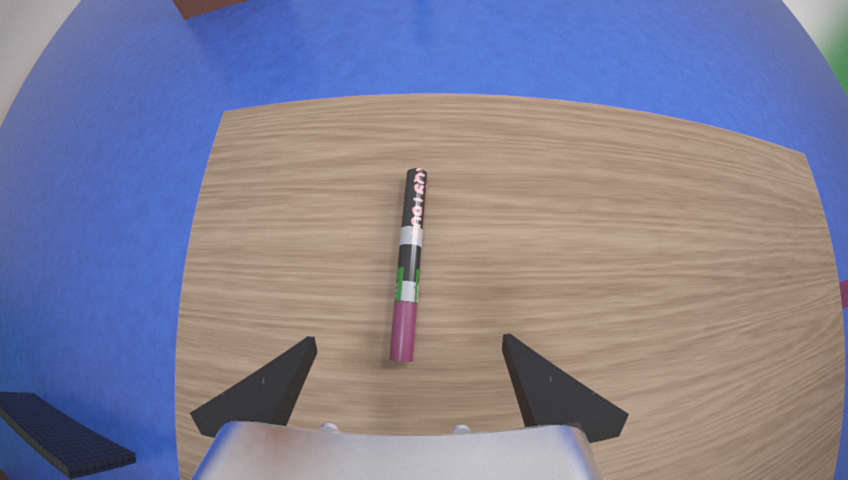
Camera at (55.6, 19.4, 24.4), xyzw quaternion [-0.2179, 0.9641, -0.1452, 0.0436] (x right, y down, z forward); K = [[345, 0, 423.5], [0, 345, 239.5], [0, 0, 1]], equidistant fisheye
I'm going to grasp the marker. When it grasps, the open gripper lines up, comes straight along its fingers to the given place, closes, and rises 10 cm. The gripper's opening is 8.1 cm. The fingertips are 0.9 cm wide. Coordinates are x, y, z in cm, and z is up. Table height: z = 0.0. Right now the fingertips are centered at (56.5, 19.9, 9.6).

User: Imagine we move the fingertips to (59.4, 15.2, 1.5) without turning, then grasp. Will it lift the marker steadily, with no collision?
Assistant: No
